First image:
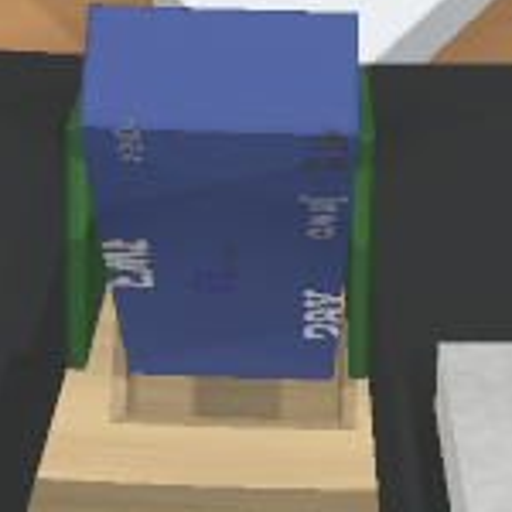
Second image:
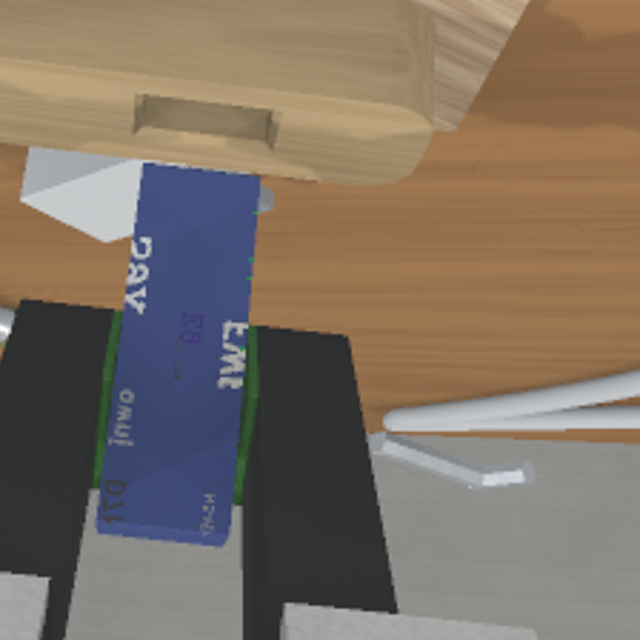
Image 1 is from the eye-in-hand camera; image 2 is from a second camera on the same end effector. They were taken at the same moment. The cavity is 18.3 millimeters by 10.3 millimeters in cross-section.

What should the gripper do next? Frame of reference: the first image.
Shift the grasped block 0.8 mm away from the viewer. Then slide it straight in.
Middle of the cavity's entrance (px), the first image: (234, 357)
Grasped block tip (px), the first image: (232, 331)
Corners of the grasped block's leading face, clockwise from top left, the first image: (134, 281), (333, 287), (333, 381), (129, 375)
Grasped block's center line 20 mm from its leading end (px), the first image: (228, 243)
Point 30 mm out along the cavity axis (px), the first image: (228, 230)
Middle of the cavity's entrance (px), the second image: (205, 124)
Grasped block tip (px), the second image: (200, 181)
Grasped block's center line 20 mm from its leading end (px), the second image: (185, 316)
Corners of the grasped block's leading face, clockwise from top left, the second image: (143, 161), (261, 175), (254, 200), (141, 186)
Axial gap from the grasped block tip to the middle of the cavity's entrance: 9.5 mm
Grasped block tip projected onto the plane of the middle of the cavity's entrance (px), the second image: (206, 121)
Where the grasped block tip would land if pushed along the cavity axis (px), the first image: (234, 366)
